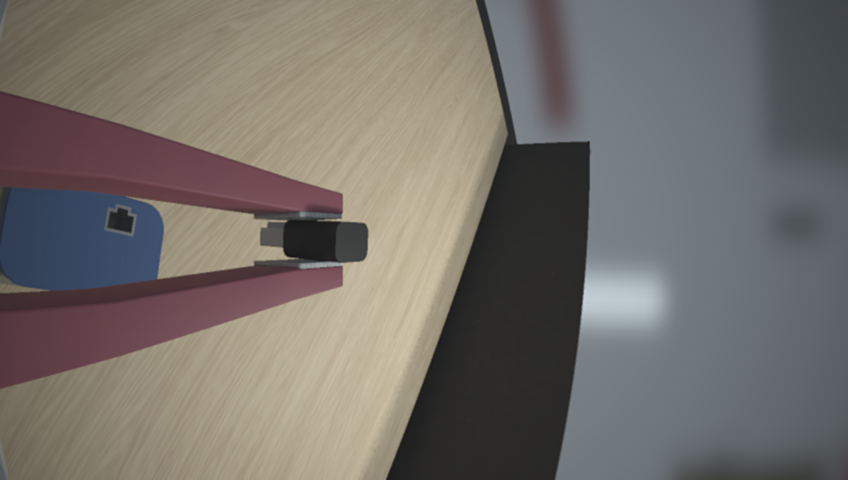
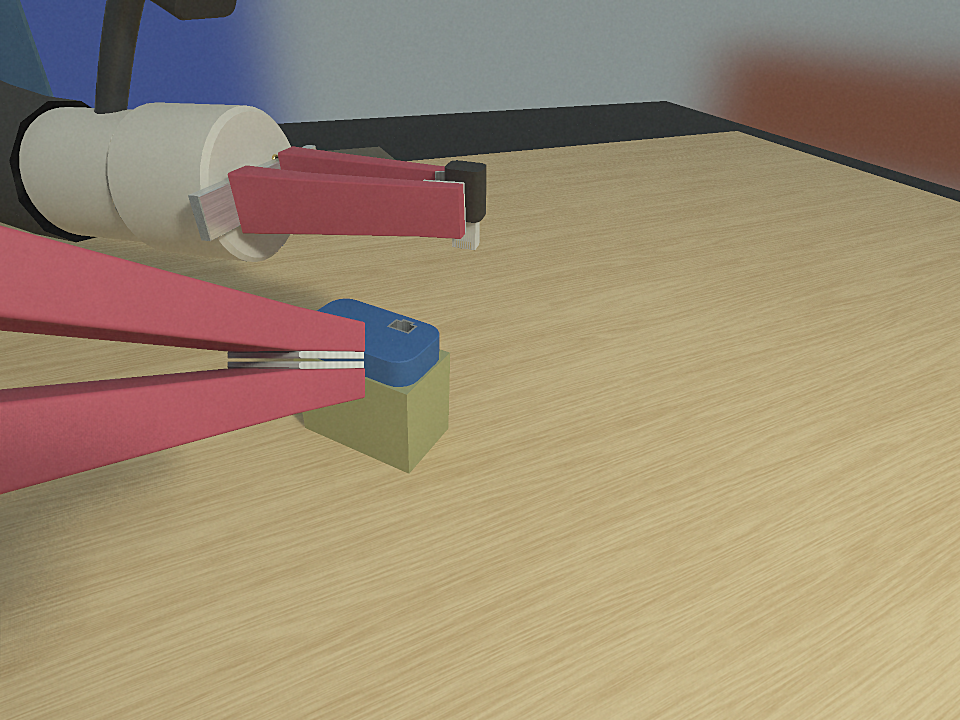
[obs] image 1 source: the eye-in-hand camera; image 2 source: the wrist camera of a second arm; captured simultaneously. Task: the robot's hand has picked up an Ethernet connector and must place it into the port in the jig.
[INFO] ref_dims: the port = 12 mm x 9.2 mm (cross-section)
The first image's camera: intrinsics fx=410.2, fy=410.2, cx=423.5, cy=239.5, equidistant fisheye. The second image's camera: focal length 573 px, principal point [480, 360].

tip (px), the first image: [271, 236]
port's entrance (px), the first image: [120, 222]
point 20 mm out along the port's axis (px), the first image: [139, 221]
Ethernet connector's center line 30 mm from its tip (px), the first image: [332, 240]
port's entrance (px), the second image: [402, 326]
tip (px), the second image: [465, 246]
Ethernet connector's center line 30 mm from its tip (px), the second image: [465, 184]
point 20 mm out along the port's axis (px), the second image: [401, 294]
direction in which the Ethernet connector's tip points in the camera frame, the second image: [-0.02, 0.80, 0.60]
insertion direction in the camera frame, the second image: [-0.05, 0.82, 0.58]
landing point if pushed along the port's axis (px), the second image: [461, 344]
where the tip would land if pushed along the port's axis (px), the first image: [190, 235]
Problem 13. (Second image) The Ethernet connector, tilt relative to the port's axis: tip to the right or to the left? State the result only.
right
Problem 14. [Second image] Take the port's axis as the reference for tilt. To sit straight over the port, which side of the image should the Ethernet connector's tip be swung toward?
Left
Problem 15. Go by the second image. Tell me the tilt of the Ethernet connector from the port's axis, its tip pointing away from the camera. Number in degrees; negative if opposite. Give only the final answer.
1
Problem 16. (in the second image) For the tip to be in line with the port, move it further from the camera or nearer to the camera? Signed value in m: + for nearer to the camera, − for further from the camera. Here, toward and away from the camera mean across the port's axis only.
-0.0183
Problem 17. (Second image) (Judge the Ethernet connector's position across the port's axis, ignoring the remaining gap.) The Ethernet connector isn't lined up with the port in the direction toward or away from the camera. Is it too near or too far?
Too near
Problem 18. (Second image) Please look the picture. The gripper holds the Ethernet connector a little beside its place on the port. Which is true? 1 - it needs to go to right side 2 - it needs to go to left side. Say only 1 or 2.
2
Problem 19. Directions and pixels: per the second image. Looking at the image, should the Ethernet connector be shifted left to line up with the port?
Yes
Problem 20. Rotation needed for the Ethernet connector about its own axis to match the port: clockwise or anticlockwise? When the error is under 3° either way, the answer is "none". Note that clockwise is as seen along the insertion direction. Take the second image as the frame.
clockwise
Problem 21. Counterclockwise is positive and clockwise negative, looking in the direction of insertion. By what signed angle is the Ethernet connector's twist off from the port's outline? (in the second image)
+10°
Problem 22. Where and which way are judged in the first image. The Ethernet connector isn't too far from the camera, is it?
Yes, it is.
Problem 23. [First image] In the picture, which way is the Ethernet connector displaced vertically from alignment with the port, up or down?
Down
